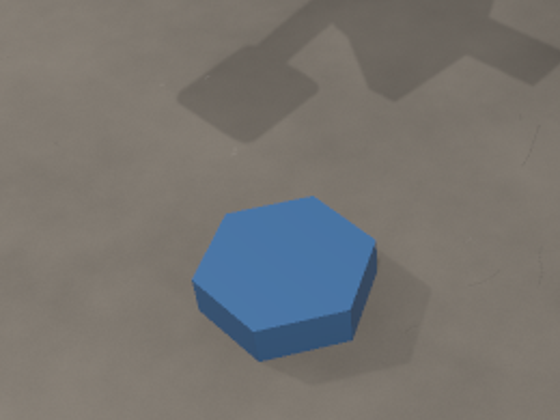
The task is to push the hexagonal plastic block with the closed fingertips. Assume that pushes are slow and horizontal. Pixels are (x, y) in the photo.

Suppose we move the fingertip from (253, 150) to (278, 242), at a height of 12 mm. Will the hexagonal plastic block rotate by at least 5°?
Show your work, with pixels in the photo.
In the photo, it goes mostly down.
The center of mass is at (287, 275). Projected to the push's height, it's at (286, 268).
The push's line passes through the center of mass.
Pushing down, through the center of mass, slides it with almost no turn.
Answer: No.
